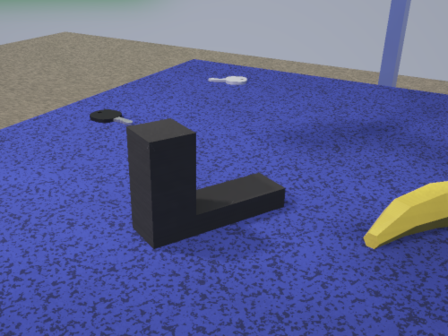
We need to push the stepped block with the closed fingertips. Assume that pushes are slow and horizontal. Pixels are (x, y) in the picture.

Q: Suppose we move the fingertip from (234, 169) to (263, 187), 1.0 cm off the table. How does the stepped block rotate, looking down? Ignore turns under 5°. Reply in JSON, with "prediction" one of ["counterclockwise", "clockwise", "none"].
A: {"prediction": "clockwise"}

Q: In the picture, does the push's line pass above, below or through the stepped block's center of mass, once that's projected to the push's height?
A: Above it

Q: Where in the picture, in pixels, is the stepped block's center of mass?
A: (187, 189)

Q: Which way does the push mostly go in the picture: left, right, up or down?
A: right
